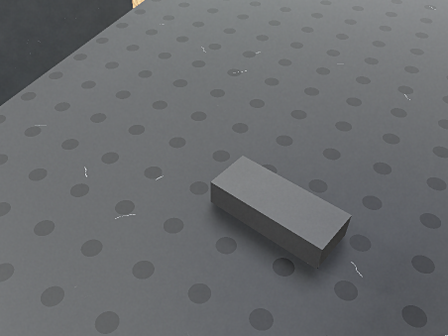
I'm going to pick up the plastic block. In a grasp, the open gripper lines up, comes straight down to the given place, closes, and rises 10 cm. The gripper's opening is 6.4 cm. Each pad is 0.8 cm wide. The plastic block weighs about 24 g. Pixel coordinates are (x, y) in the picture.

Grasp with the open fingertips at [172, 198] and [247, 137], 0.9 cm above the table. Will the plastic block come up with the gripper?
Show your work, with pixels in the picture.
Way in: clear.
Between the pads: nothing. They close 0.8 cm to the side of it.
Answer: No
